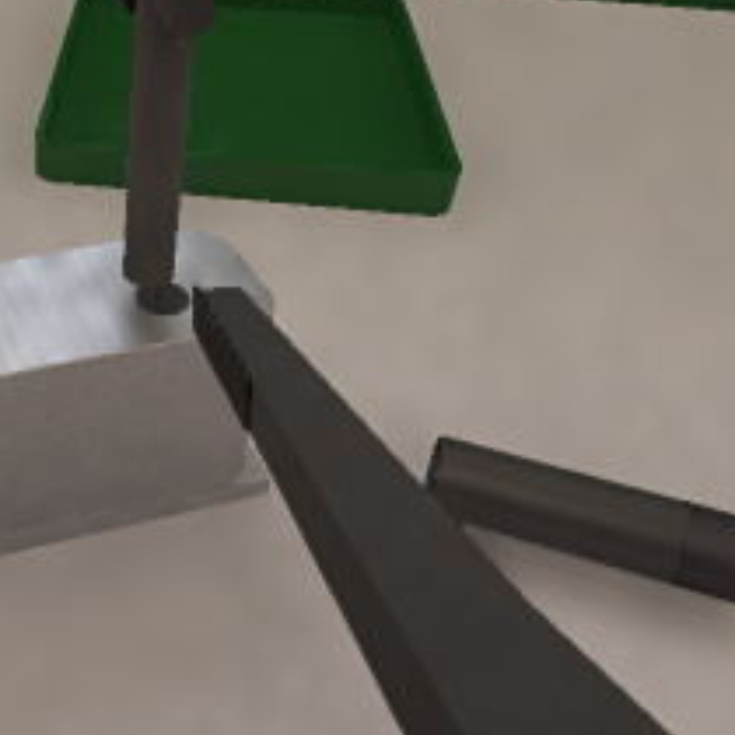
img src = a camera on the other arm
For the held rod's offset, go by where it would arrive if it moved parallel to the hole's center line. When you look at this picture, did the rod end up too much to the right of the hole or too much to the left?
left
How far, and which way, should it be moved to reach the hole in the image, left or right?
2.8 mm right
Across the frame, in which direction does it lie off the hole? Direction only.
left
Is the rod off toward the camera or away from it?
away
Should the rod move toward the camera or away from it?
toward
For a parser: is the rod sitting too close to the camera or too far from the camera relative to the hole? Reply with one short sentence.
It is too far from the camera.
